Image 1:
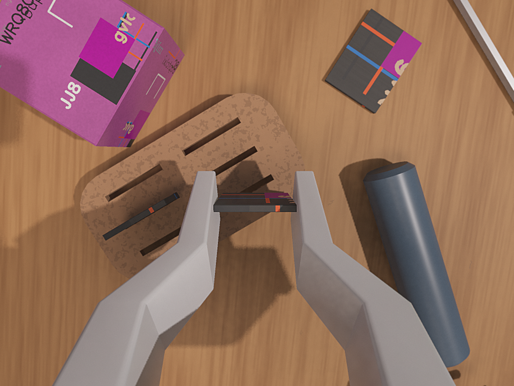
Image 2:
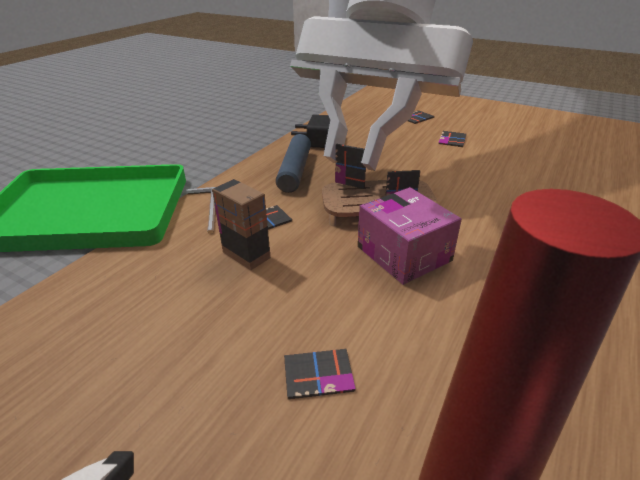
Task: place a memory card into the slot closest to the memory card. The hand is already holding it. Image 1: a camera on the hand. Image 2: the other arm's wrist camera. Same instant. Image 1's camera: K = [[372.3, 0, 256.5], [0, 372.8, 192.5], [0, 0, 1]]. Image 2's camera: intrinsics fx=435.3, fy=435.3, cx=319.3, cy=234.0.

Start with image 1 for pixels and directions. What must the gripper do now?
Twist the memory card 30° anticlockwise, as seen from its back end. Shift the memory card 4.1 mm to the left and 0.7 mm toward the top of the picture. Then push it straight in.

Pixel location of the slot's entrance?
(244, 193)

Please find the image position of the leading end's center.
(255, 195)

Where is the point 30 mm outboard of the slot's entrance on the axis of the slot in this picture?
(241, 204)

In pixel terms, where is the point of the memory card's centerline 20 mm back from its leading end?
(255, 202)

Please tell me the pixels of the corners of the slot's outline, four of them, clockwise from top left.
(215, 206), (270, 173), (274, 179), (218, 212)

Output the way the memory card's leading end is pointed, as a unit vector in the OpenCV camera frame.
[0.00, -0.11, 0.99]

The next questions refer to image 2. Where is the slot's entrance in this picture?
(354, 188)

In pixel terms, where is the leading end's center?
(349, 185)

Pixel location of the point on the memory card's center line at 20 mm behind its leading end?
(350, 161)

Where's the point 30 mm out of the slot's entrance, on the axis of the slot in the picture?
(355, 152)

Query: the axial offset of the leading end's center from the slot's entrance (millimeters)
1.7

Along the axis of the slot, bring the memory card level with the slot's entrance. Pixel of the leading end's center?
(349, 187)

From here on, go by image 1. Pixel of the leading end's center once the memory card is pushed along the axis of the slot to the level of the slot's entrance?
(255, 194)
